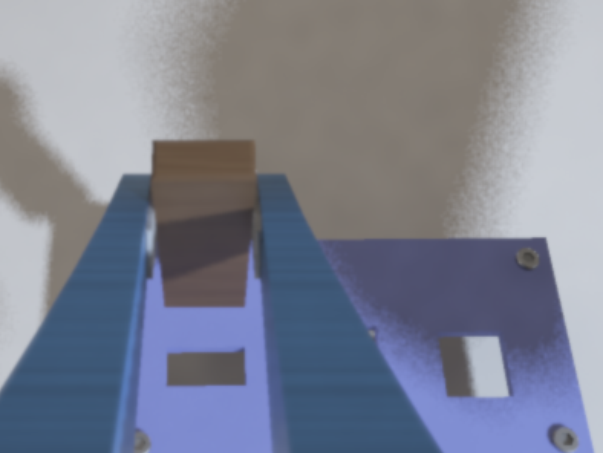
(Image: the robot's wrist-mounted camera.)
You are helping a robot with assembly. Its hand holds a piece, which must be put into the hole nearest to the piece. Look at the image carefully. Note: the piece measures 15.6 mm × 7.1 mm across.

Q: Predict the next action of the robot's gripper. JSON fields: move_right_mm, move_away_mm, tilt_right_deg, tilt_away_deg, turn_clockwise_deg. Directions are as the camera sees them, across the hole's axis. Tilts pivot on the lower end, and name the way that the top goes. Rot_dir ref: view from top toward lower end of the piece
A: {"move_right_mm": 0.2, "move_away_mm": -8.0, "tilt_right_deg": 0, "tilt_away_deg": 0, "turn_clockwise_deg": -1}
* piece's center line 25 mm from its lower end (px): (204, 237)
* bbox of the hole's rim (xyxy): [166, 346, 246, 386]
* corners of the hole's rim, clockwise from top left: (166, 347), (245, 346), (246, 385), (166, 386)
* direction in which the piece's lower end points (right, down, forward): [0.00, 0.55, 0.84]
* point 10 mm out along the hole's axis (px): (206, 350)
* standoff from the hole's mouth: 21.5 mm
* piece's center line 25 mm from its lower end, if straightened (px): (204, 237)
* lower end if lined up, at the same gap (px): (205, 331)
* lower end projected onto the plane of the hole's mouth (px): (205, 329)
